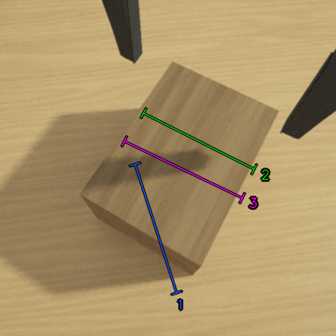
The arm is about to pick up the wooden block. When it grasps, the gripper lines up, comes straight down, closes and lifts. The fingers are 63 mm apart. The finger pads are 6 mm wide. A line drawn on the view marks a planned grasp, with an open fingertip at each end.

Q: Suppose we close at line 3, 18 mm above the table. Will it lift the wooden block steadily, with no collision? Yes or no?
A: Yes
